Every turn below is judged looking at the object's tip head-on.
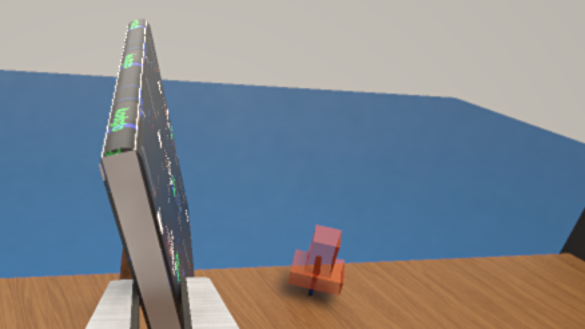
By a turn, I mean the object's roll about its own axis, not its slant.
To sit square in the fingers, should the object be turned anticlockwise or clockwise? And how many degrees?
Anticlockwise, 11°

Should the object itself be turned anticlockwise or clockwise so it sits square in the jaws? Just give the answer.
Anticlockwise
